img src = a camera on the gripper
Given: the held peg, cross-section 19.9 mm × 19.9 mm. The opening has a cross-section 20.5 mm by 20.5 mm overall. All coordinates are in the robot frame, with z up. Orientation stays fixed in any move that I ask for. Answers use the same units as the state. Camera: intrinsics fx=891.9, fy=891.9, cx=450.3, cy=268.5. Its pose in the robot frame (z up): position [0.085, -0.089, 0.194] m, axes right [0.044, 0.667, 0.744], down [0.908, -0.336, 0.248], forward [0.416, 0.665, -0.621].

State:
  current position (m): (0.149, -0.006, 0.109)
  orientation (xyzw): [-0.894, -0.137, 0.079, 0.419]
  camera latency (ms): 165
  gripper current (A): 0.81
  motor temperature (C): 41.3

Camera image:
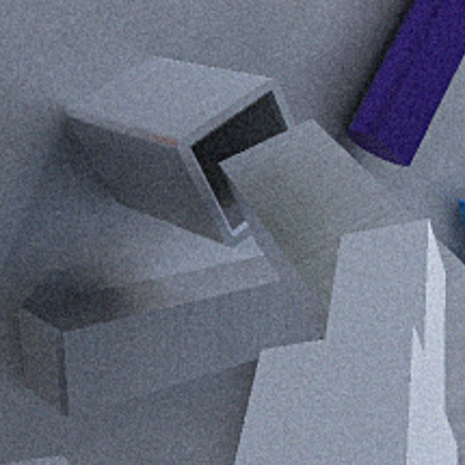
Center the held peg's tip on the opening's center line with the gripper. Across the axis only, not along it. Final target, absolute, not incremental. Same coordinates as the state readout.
(0.147, -0.006, 0.109)
